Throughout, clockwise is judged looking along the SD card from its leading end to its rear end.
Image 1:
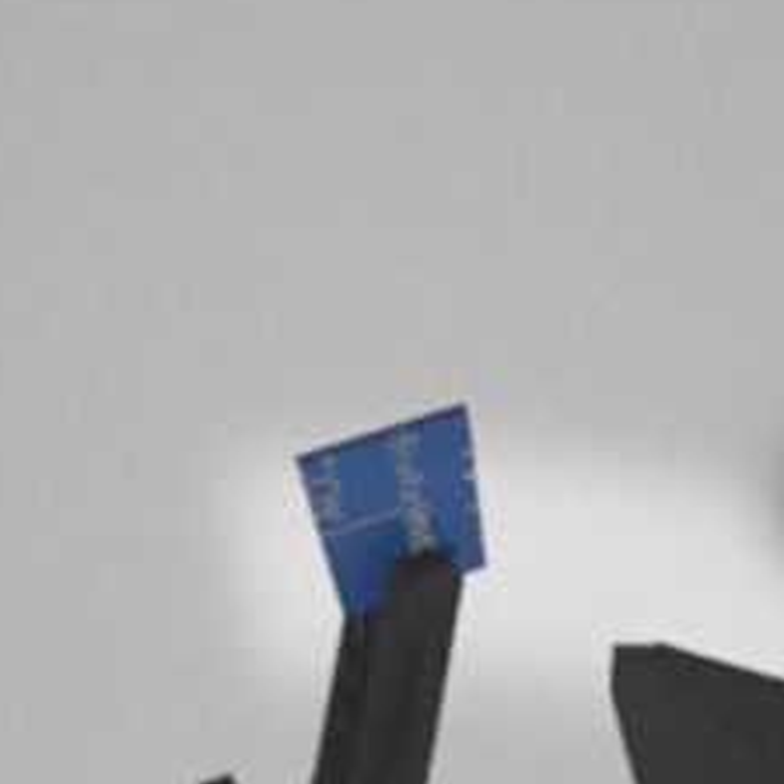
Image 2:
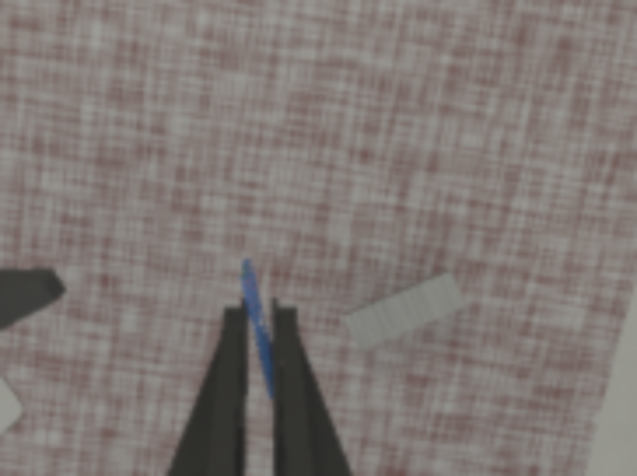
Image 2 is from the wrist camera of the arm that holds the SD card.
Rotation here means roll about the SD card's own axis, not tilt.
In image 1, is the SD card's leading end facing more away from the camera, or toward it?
Toward
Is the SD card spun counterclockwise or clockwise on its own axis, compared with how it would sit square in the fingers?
Clockwise
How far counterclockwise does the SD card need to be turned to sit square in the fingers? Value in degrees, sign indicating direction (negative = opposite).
+13
